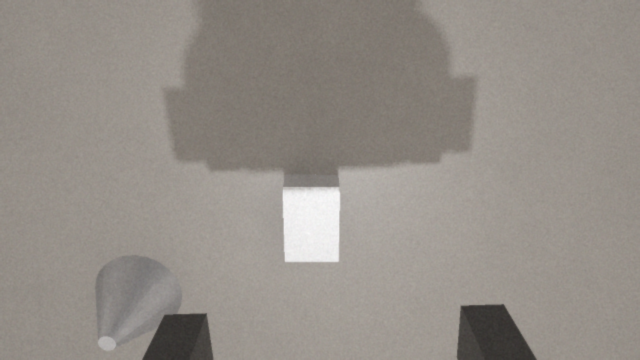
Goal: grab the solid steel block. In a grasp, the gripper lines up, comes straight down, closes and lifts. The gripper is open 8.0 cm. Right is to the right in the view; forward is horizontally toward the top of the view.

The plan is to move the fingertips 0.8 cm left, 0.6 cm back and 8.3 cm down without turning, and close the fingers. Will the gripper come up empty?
Yes

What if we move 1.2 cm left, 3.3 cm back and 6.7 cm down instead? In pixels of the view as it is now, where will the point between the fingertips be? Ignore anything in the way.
(304, 298)

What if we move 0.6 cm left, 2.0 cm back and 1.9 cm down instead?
(315, 343)
